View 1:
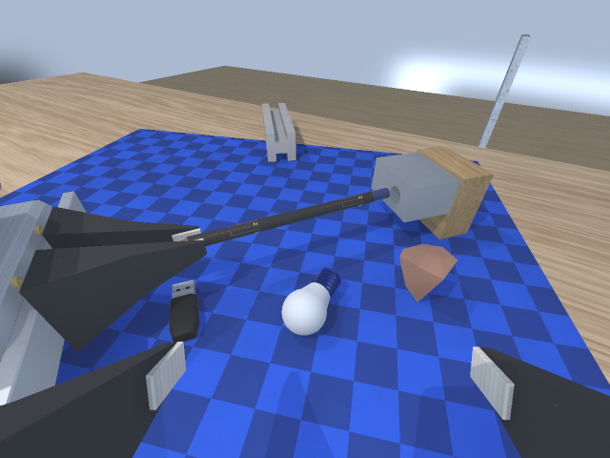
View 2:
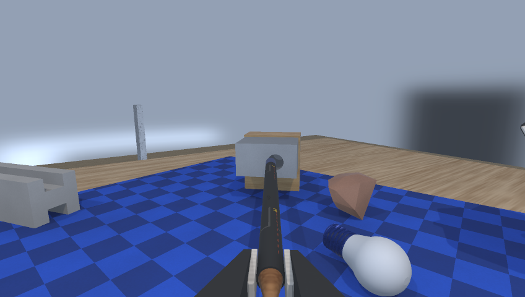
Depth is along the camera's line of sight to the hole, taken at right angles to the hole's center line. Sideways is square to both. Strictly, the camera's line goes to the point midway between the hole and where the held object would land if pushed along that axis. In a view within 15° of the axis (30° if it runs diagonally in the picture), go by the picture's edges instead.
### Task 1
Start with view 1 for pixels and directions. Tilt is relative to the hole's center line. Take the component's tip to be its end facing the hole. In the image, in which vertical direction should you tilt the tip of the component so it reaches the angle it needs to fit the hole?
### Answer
Down
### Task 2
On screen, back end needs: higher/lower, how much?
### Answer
Higher, 4°
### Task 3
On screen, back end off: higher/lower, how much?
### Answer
Lower, 4°
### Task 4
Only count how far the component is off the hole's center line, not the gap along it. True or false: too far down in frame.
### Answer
False
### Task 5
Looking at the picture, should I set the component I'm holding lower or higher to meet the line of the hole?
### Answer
lower
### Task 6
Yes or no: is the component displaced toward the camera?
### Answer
No
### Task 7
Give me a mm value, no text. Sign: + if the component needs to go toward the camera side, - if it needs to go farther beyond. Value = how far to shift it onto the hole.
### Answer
1.9
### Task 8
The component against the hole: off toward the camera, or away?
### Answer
away
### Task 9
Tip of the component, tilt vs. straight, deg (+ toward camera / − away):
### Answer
-6°
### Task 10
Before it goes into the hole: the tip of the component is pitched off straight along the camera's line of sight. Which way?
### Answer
Away from the lens
